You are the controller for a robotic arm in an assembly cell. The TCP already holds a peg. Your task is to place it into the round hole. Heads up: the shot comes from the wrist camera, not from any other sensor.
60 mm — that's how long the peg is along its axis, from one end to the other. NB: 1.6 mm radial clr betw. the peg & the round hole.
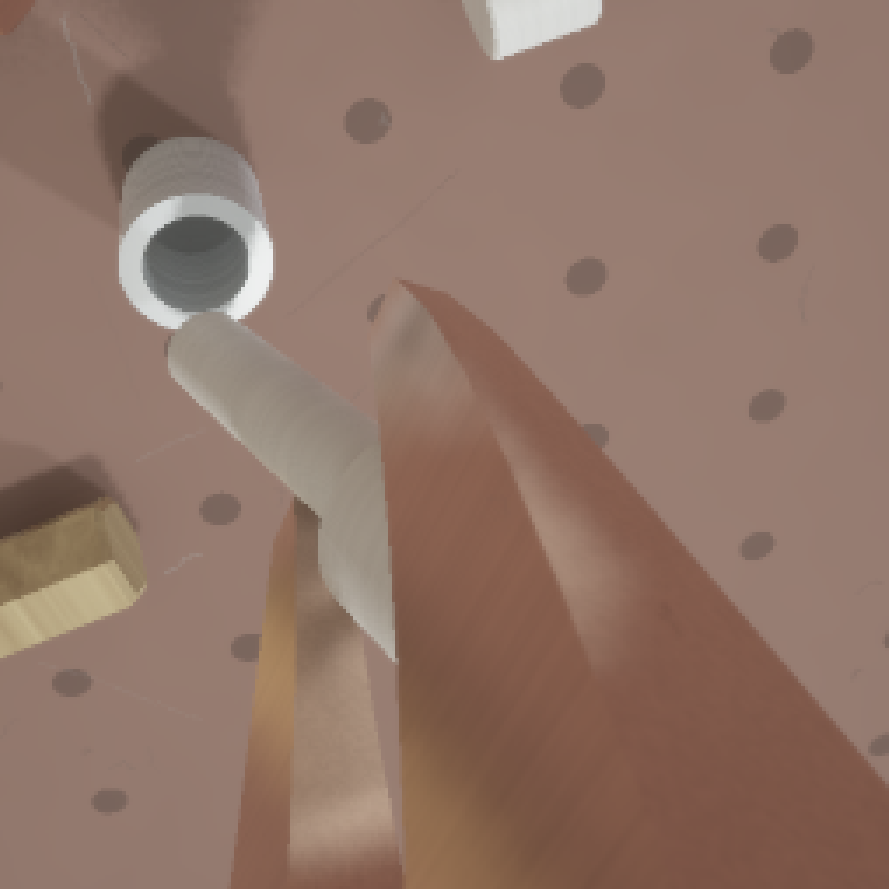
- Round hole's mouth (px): [196, 264]
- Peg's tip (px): [207, 351]
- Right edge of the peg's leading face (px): [246, 342]
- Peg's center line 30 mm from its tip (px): [323, 447]
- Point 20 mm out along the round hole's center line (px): [203, 348]
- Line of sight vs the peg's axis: 29 deg
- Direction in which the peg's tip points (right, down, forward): [-0.47, -0.25, 0.84]
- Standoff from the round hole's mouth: 8.0 mm
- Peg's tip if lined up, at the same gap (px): [199, 295]
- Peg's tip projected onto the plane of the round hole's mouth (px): [204, 318]
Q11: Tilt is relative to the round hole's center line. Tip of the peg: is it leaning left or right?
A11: Left.
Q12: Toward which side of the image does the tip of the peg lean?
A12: Left
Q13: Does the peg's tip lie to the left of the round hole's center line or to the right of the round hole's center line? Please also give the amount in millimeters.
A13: Right, 0.4 mm
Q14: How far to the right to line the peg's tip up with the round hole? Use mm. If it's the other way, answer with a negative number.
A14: -0.4
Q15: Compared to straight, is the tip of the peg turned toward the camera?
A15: No
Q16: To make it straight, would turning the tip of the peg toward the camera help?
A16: Yes
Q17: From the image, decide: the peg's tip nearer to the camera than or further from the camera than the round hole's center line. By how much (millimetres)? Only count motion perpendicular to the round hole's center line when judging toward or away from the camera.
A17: Further, 7.6 mm
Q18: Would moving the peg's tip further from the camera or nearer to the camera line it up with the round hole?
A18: Nearer
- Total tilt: 22 deg
